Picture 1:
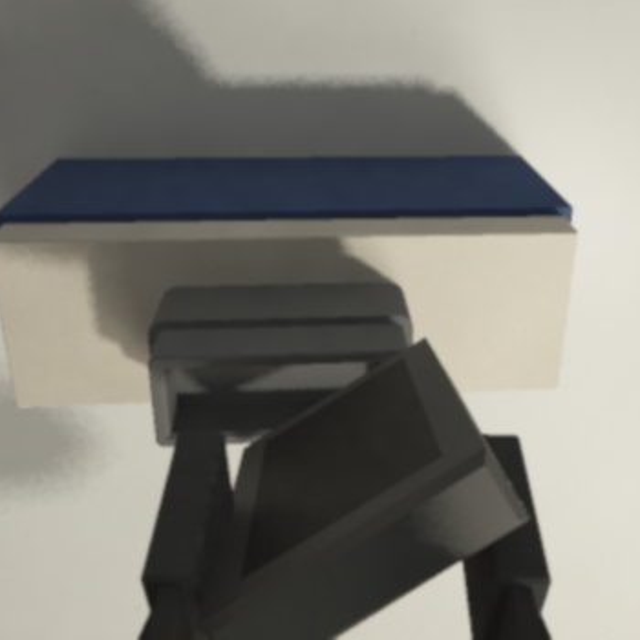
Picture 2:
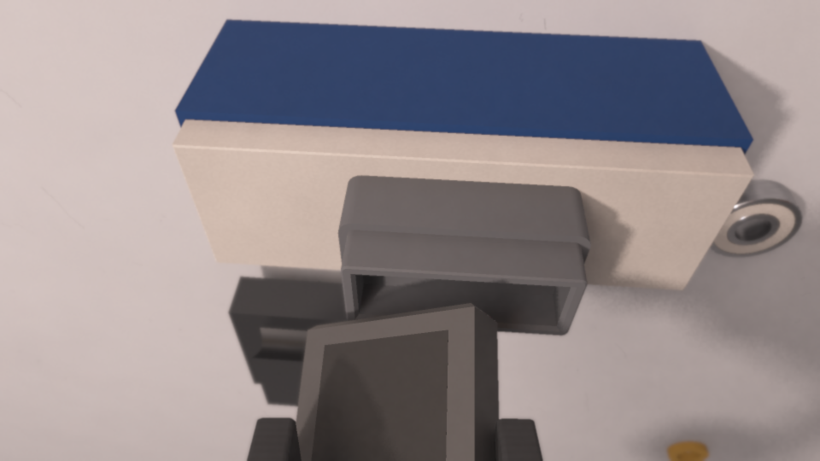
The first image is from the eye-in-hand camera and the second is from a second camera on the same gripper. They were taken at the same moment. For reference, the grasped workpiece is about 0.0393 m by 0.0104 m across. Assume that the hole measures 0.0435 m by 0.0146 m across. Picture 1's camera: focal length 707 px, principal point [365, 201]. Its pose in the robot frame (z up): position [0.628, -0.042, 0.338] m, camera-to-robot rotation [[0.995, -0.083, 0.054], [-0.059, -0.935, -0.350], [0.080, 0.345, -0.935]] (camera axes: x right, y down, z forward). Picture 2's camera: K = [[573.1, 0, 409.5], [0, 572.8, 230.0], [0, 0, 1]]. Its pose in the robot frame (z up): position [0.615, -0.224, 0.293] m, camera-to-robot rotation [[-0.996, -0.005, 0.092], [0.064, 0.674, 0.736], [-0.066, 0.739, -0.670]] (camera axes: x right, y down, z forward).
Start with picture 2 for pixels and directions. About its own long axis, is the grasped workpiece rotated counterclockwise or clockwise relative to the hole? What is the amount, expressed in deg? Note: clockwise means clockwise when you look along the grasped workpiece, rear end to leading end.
Counterclockwise, 31°
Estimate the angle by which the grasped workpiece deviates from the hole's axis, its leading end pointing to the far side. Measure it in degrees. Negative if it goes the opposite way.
-16
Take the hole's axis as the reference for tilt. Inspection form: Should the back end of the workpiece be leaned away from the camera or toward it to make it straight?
The back end should be leaned 16° toward the camera.
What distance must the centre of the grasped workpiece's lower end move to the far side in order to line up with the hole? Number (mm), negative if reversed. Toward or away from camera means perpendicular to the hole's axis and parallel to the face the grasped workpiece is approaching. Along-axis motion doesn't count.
0
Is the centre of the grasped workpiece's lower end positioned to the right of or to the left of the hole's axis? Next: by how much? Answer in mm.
Left, 13 mm
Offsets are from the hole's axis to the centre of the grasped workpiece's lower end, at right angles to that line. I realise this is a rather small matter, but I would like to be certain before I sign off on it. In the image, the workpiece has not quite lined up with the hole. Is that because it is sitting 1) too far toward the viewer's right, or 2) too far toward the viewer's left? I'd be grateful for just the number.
2
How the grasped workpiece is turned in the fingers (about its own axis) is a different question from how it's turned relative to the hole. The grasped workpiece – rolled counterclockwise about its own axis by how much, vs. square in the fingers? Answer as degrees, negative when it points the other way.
32
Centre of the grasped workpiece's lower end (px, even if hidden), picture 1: [349, 412]
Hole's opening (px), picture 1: [282, 400]
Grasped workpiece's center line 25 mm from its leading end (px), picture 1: [355, 474]
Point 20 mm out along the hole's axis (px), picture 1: [278, 473]
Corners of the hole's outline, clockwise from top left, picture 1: [163, 371], [396, 364], [393, 427], [169, 436]
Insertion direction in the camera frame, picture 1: [-0.08, -0.35, 0.94]
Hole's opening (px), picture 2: [459, 304]
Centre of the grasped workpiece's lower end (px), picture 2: [398, 320]
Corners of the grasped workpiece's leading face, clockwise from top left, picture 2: [316, 325], [471, 302], [488, 315], [338, 335]
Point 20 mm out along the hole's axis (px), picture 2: [458, 392]
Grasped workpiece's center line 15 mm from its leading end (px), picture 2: [394, 395]
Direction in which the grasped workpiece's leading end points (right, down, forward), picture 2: [0.05, -0.90, 0.44]
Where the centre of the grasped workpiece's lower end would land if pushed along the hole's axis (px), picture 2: [400, 301]
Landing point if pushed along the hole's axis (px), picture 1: [347, 397]
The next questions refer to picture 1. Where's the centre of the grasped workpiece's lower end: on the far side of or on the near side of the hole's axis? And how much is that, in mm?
0 mm
